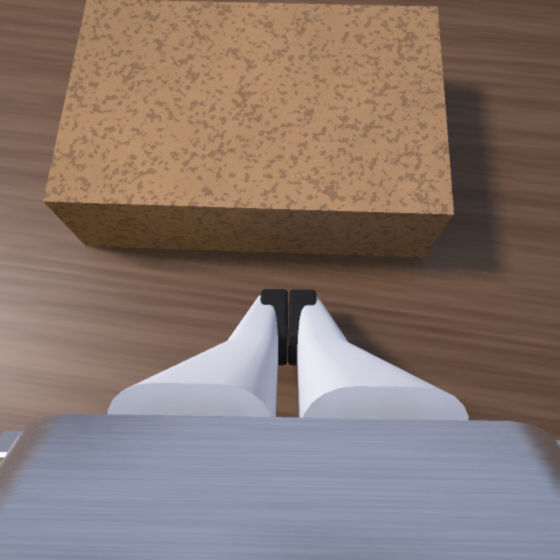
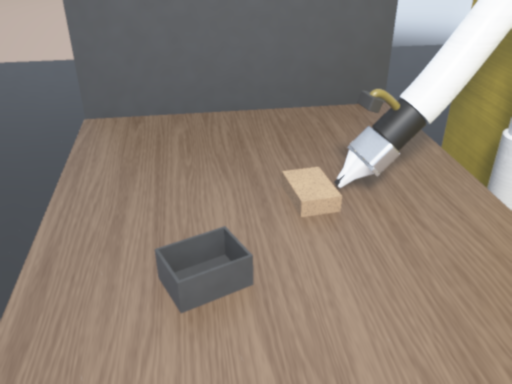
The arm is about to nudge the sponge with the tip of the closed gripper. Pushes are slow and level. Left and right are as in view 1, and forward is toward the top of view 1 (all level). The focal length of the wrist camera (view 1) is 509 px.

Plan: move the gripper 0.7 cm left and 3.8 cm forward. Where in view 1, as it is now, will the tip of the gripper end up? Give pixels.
[264, 186]

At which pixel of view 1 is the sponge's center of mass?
[257, 129]

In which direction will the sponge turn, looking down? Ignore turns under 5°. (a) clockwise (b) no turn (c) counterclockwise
b

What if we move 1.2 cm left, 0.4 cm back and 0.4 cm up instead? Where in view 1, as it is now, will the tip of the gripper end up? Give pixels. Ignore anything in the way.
[243, 311]

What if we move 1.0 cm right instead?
[324, 303]
